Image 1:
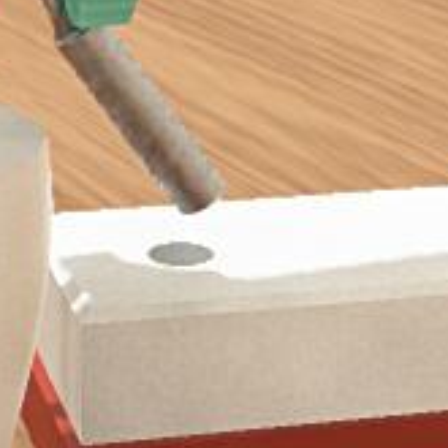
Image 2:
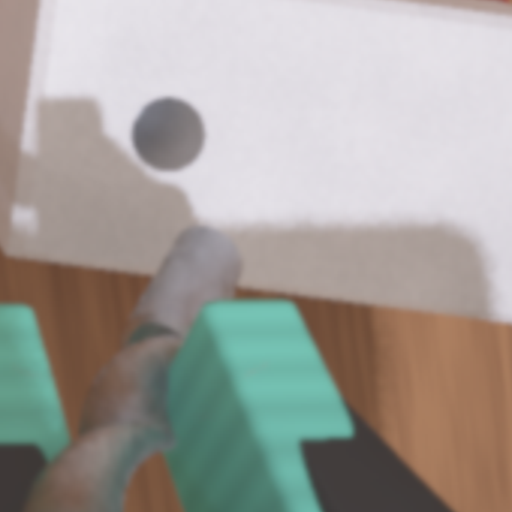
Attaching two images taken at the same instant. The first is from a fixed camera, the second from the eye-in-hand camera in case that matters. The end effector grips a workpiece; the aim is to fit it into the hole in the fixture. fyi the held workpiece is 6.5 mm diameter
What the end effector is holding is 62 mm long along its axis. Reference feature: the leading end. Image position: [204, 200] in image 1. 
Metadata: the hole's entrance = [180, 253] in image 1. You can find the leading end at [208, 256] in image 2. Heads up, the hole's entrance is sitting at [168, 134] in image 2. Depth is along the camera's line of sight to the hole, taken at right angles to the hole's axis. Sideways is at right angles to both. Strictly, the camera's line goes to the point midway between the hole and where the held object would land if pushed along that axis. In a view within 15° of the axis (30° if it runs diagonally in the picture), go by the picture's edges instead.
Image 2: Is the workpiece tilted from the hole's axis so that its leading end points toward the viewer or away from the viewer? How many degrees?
30° away
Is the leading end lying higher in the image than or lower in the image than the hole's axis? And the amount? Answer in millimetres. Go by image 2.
7.8 mm lower
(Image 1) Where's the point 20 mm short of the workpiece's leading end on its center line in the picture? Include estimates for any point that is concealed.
[111, 73]
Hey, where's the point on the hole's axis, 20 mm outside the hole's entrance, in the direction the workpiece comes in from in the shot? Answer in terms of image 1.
[182, 100]
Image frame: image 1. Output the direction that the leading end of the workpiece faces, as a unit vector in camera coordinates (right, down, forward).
[0.51, 0.69, 0.51]
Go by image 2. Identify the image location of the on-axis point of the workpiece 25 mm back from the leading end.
[166, 344]
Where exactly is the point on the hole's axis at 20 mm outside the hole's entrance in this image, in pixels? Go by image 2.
[266, 203]
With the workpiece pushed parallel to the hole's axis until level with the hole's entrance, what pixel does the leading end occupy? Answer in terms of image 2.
[162, 216]
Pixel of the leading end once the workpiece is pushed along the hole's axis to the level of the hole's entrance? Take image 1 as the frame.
[203, 280]
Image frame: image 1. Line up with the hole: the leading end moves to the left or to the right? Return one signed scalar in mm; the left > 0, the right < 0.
2.8
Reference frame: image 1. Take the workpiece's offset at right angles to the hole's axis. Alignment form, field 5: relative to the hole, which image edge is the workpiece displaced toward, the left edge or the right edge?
Right edge
